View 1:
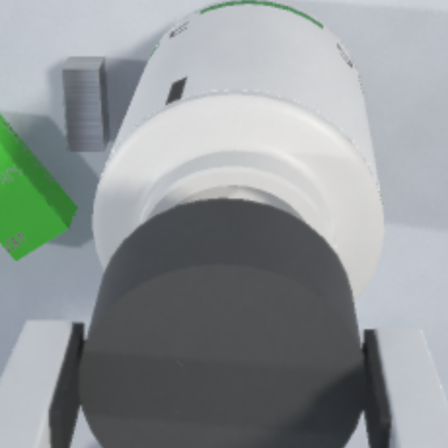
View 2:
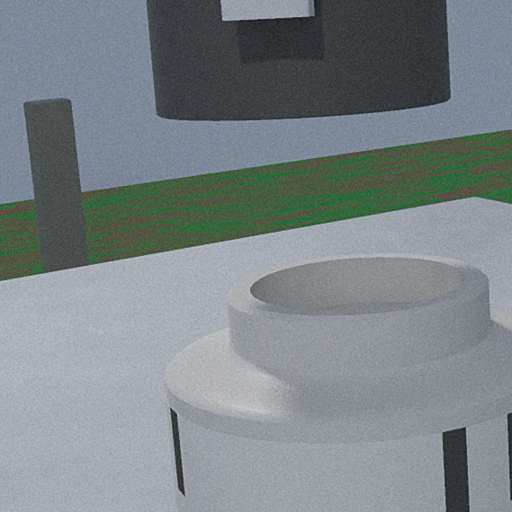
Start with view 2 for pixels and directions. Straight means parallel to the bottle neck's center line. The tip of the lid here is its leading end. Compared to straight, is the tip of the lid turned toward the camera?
Yes
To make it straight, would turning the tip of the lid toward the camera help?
No
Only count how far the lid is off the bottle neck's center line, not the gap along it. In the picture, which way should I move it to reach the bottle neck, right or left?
right
